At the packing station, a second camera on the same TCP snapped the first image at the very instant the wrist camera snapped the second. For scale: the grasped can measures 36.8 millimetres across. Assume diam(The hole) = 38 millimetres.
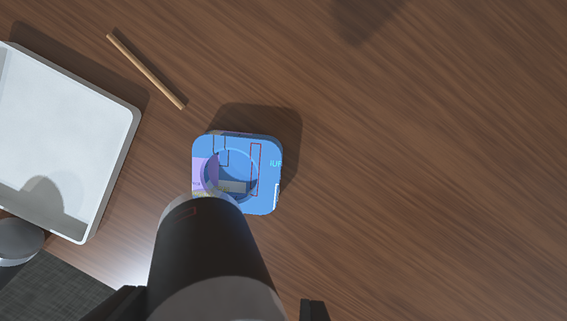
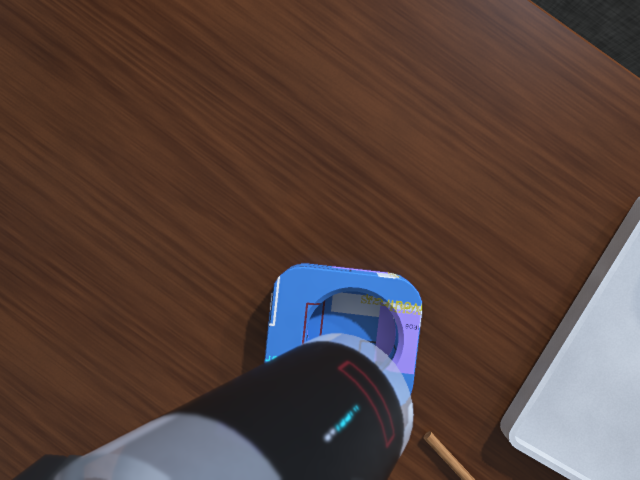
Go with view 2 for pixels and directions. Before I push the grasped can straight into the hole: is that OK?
No. Tilt the grasped can's tail end 22° right, pivoting on its leading end. Shift the grasped can 0.3 cm right. Then slide it straight in.
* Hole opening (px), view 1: (229, 177)
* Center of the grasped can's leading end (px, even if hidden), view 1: (203, 224)
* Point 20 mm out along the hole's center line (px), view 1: (222, 187)
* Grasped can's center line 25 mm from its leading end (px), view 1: (206, 257)
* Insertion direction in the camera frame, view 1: [0.04, -0.27, 0.96]
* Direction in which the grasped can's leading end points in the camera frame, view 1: [-0.33, -0.27, 0.90]
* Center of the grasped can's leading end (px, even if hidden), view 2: (345, 401)
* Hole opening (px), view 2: (352, 338)
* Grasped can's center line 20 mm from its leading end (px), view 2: (313, 431)
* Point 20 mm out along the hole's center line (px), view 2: (353, 352)
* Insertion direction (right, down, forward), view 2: [0.05, -0.04, 1.00]
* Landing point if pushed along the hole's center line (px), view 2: (344, 338)
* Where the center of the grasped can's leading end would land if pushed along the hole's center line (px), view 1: (234, 176)
